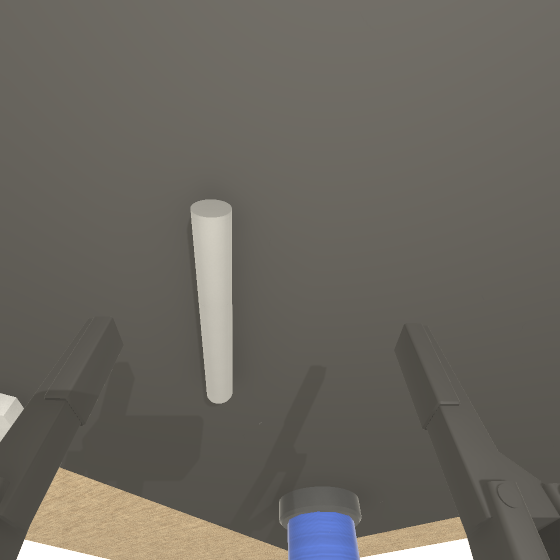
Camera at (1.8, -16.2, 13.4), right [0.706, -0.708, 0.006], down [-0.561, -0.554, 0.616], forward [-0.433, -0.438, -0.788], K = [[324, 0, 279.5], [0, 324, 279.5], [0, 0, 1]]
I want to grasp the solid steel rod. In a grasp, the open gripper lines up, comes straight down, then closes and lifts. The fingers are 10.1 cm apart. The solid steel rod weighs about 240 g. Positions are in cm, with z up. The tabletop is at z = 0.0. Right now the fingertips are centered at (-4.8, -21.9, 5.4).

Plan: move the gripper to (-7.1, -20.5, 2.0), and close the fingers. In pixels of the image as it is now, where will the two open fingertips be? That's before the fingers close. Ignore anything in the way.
(95, 284) and (318, 290)

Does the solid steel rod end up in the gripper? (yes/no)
no

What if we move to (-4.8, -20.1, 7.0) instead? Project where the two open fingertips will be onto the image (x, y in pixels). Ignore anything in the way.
(42, 340) and (381, 347)

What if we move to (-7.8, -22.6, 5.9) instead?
(95, 387) and (349, 391)

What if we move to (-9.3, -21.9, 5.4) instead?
(66, 384) and (307, 387)

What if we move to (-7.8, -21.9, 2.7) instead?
(110, 318) and (326, 323)

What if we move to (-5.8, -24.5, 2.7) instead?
(182, 326) and (394, 331)

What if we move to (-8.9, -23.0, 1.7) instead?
(127, 326) and (322, 330)
